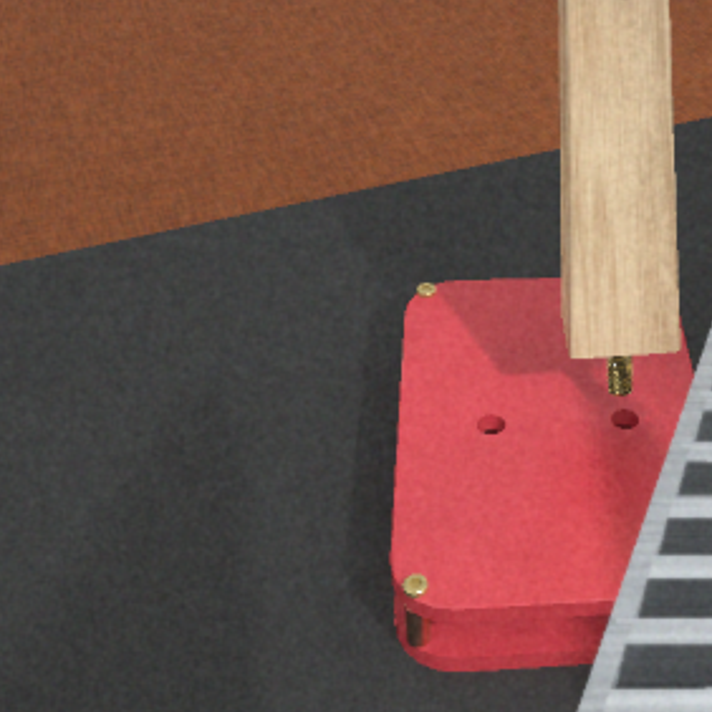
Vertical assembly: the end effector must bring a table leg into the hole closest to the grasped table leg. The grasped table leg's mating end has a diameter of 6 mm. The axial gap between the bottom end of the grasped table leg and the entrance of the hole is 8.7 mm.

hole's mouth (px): (625, 419)
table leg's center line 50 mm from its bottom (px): (616, 189)
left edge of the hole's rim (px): (610, 418)
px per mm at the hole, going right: 4.2
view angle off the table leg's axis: 61°
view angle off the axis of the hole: 47°
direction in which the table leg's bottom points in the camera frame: [0.02, 0.94, 0.33]
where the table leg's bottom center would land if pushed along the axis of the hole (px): (618, 418)

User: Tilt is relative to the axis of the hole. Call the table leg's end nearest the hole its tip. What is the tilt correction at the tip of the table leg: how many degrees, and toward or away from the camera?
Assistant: 13° away from the camera

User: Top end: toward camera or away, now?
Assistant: away

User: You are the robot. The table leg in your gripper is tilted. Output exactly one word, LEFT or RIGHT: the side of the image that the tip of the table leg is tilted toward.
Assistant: RIGHT

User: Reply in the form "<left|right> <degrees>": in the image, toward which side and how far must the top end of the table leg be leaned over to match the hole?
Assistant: right 4

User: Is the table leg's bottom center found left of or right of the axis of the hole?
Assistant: left

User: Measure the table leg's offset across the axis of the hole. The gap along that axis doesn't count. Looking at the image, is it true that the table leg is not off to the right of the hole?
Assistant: Yes
